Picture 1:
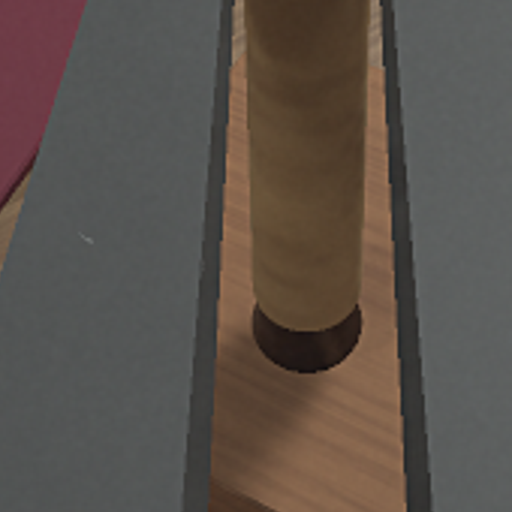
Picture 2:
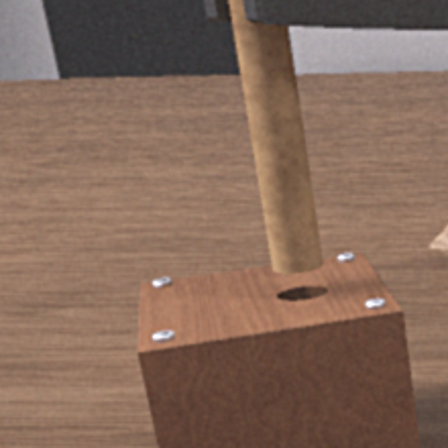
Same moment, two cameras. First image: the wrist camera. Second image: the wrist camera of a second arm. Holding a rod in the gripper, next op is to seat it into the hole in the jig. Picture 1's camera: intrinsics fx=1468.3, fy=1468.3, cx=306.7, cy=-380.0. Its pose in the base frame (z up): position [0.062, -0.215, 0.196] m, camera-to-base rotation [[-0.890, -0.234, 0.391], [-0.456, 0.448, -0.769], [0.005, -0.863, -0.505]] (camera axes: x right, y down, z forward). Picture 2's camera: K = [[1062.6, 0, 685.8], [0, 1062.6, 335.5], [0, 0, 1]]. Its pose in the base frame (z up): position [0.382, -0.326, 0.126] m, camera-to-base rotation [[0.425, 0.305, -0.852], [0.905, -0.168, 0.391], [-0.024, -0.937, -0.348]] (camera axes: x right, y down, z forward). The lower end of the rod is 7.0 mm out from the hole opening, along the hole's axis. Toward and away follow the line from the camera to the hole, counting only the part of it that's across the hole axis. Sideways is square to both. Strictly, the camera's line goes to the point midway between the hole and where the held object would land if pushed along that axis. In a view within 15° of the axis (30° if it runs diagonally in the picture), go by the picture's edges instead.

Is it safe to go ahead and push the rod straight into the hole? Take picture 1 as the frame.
Yes. It's lined up and straight, so push it straight in.
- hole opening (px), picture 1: (306, 321)
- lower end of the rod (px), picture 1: (307, 281)
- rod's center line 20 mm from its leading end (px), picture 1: (307, 157)
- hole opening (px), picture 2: (302, 293)
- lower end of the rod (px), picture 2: (298, 266)
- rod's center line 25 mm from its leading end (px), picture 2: (283, 167)
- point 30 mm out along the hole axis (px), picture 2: (284, 176)
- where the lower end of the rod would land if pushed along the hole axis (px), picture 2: (302, 293)
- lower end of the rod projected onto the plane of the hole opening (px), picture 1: (306, 321)
